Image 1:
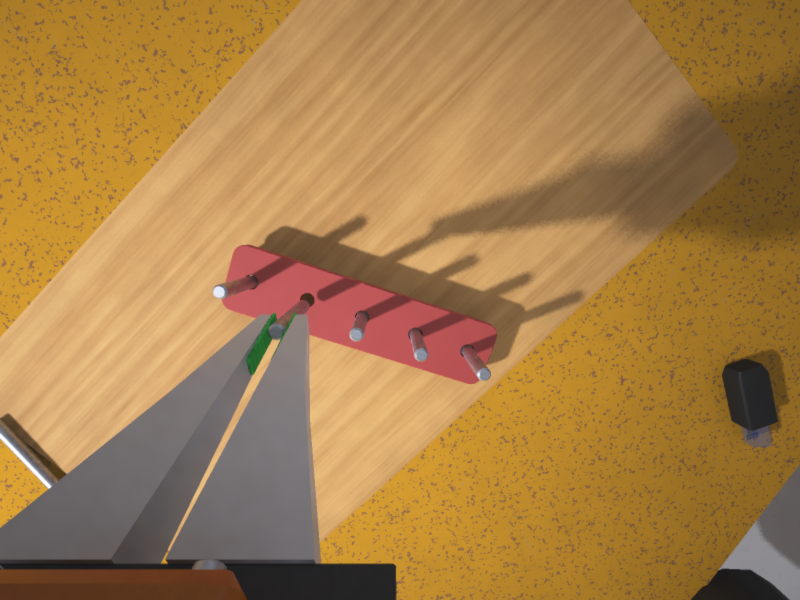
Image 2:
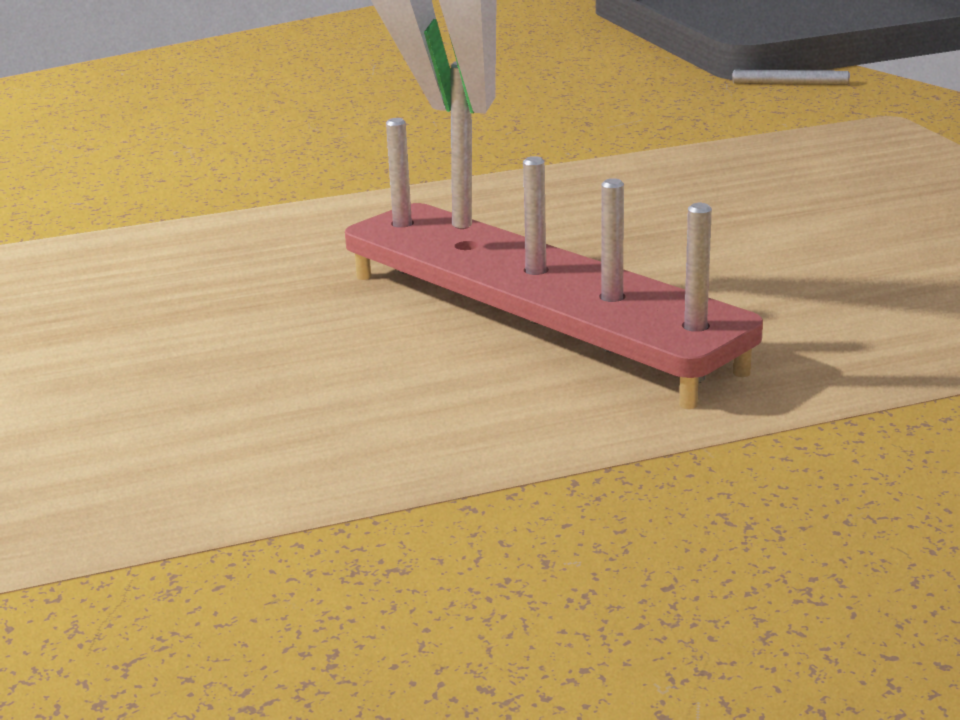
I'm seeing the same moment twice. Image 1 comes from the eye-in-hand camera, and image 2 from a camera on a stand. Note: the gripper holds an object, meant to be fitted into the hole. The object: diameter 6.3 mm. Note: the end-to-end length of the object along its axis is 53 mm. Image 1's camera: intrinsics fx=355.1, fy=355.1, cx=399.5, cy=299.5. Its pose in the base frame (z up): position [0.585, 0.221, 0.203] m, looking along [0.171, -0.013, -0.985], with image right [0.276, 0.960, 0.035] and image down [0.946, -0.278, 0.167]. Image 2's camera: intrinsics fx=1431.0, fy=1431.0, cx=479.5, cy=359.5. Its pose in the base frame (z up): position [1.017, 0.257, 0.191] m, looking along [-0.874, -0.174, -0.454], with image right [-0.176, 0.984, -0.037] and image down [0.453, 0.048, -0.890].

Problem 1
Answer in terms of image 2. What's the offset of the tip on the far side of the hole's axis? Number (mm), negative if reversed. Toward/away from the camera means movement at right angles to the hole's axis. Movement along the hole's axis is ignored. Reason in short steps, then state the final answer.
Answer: Image 2: tip at (462, 226), hole at (466, 245)
Image 1: tip at (303, 305), hole at (307, 300)
Let g be the gap along the axis, d the offset away from image 2's camera, and s the offset to the right in image 2
s ≈ -1.1 mm
In image 2 it looks 6.1 mm out along the axis: 0.92 g + 0.38 d = 6.1
In image 1 it looks 1.2 mm across the axis (down is positive): -0.99 d + 0.15 s = 1.2
Solving: g = 7.2 mm, d = -1.4 mm
Final answer: -1.4
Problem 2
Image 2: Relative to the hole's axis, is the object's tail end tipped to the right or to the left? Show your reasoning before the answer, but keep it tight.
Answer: Tip at (462, 226)
30 mm back along its center line: (461, 135)
If it were straight, that would be at (457, 134)
The difference has a component of 3.5 px to the right
At about 3.27 px/mm, that's 3.5 / 3.27 = 1.1 mm
Its tail end leans asin(1.1 / 30) = 2° that way, so its tip points to the left
Final answer: right
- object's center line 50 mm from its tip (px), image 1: (277, 330)
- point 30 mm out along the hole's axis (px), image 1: (292, 311)
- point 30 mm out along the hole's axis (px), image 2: (462, 155)
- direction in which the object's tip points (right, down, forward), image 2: [0.00, 0.88, 0.47]
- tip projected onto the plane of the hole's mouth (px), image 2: (463, 247)
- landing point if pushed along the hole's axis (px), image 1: (306, 303)
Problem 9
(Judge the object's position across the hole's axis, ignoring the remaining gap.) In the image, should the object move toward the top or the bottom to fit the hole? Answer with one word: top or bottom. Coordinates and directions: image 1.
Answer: top
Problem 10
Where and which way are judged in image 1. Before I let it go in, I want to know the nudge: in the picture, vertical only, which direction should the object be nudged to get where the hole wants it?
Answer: Up
